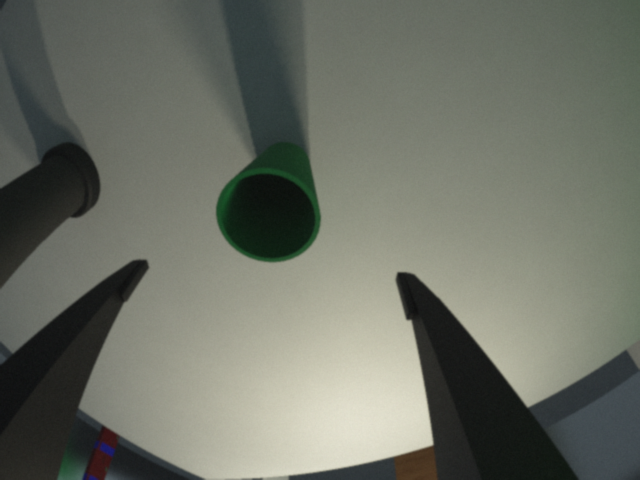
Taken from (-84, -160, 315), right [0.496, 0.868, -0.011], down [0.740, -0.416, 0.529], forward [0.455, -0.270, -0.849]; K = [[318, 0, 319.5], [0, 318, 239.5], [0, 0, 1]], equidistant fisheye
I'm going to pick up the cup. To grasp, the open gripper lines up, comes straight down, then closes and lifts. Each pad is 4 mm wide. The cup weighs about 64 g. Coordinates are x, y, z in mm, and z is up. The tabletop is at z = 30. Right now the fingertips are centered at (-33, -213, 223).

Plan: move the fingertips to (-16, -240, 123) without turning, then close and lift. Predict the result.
It's held firmly, and lifts cleanly.

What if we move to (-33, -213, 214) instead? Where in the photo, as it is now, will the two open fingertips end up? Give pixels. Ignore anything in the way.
(158, 249) and (393, 260)

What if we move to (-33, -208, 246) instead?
(131, 295) and (423, 312)

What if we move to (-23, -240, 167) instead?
(173, 235) and (339, 242)

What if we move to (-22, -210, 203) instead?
(187, 250) and (403, 259)

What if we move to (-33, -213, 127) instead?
(215, 176) and (366, 180)

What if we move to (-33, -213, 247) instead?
(122, 302) and (408, 321)

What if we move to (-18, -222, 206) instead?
(173, 271) and (382, 282)

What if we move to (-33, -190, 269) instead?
(130, 331) and (501, 345)
